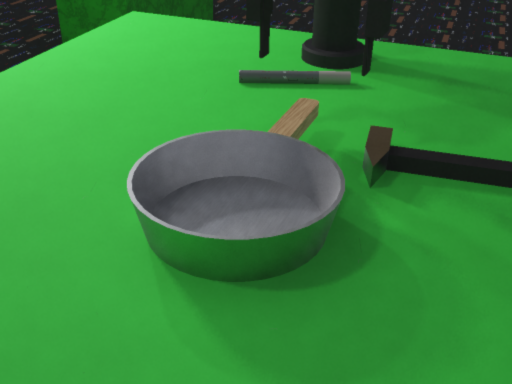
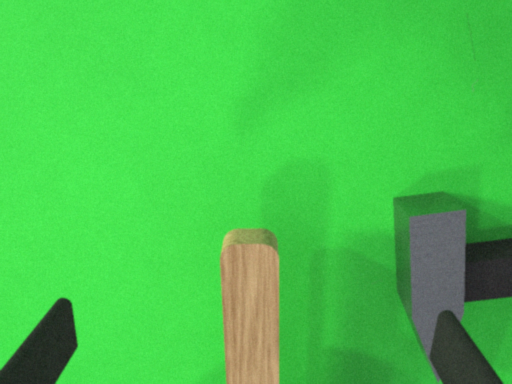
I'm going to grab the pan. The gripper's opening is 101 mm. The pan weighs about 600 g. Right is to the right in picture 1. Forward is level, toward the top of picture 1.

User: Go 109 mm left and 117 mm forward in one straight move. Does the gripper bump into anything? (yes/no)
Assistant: no
